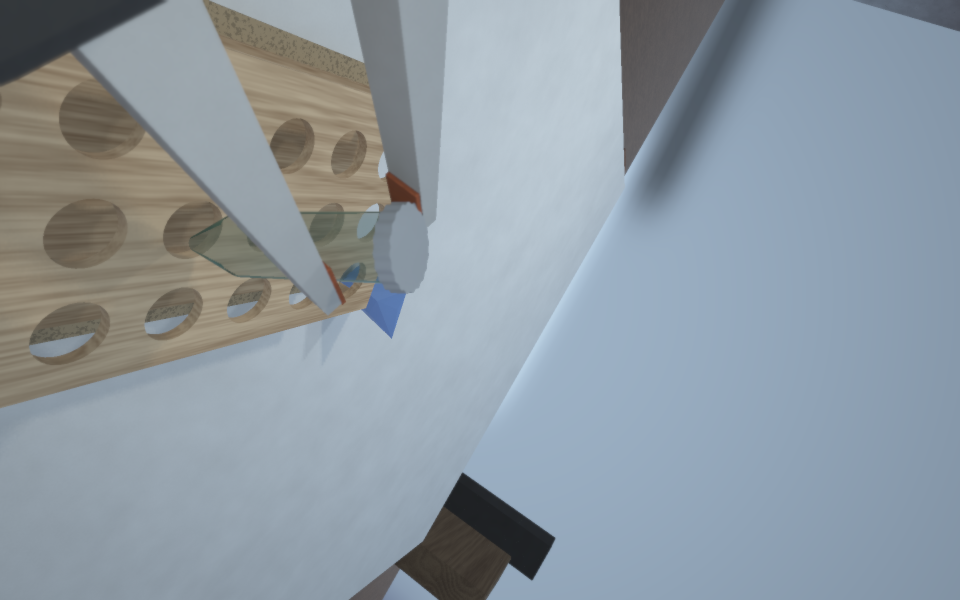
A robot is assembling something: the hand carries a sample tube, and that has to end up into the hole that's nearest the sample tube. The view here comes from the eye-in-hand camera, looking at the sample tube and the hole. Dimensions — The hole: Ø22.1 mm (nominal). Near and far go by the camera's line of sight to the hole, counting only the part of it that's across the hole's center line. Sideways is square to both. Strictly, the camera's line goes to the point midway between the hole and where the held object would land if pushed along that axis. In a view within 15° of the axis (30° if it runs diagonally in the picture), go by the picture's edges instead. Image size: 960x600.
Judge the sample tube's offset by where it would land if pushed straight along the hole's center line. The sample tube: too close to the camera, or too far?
Too close

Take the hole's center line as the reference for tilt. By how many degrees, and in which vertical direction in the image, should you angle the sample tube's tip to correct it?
25° up

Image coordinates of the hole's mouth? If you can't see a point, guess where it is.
[194, 230]

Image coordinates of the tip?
[195, 243]

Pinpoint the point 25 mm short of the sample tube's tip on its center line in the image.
[256, 244]

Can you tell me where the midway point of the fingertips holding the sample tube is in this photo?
[371, 256]

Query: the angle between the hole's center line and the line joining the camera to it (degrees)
45°

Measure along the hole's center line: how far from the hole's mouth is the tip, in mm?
5 mm

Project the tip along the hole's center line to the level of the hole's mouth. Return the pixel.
[185, 236]
